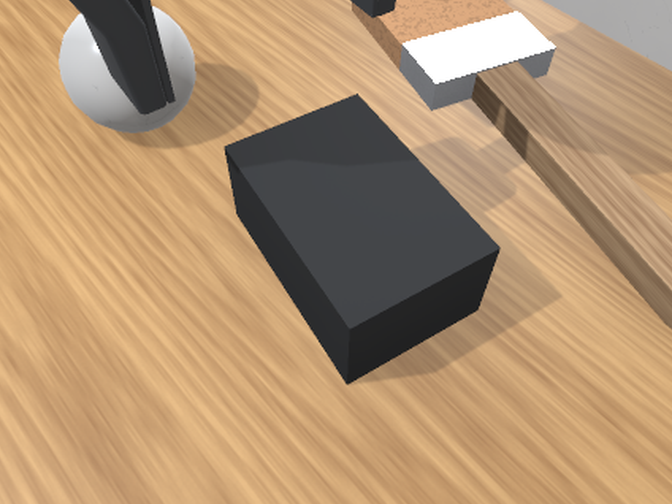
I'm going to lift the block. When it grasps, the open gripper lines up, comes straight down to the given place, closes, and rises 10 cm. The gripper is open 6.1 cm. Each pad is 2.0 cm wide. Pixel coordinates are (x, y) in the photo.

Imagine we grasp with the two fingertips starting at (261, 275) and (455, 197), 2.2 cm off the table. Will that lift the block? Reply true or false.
true
